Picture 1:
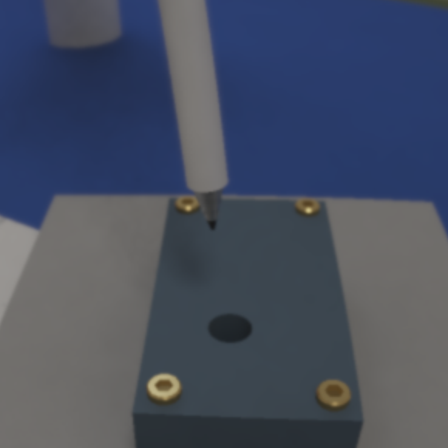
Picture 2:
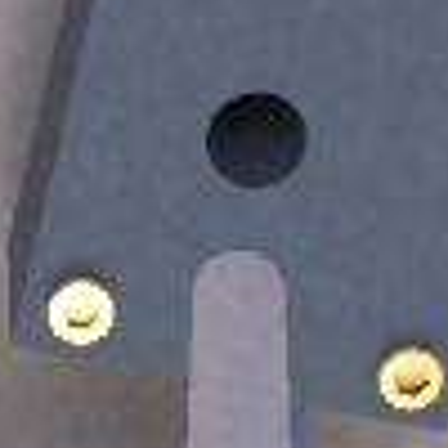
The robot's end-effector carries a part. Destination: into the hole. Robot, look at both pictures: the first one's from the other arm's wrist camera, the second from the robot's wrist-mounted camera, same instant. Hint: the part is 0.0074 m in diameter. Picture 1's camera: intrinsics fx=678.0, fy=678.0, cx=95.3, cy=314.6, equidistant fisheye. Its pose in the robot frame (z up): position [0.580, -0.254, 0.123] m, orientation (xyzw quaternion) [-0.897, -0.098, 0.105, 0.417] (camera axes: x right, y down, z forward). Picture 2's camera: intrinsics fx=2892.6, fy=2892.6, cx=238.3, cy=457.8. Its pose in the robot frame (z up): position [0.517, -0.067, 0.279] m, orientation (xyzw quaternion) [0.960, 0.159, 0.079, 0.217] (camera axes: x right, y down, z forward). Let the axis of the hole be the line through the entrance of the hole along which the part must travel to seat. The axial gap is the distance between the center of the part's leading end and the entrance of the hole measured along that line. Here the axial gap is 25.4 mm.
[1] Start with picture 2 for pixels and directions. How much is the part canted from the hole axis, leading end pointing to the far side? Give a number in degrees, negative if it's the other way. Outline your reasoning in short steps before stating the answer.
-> If it were straight, the part would be seen about 23° from end-on
It's seen about 20° from end-on
Its tail end leans 23 - 20 = 3° to the near side, so its leading end points to the far side
=> 3

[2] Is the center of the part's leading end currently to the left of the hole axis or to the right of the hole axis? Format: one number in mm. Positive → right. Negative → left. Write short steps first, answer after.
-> Leading end at [238, 251], hole at [257, 140]
Gap along the axis ≈ 25.4 mm
Pushed straight in, it lands at [215, 147]
Its miss has a component of 41.8 px left
Scale that way ≈ 10.89 px/mm
Offset = 41.8 / 10.89 = 3.8 mm
=> -3.8

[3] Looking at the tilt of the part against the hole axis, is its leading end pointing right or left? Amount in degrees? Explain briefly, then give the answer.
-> Leading end at [238, 251]
30 mm back along its center line: [238, 389]
If it were straight, that would be at [272, 403]
The difference has a component of 29.0 px left
At about 13.39 px/mm, that's 29.0 / 13.39 = 2.2 mm
Its tail end leans asin(2.2 / 30) = 4° that way, so its leading end points right
=> right, 4°
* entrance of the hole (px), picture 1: [230, 328]
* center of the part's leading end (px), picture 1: [213, 229]
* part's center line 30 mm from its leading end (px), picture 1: [193, 76]
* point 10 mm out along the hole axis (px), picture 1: [231, 290]
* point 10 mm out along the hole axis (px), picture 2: [267, 178]
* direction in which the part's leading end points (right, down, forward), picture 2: [0.00, -0.41, 0.91]
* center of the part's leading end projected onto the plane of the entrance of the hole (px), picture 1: [213, 332]
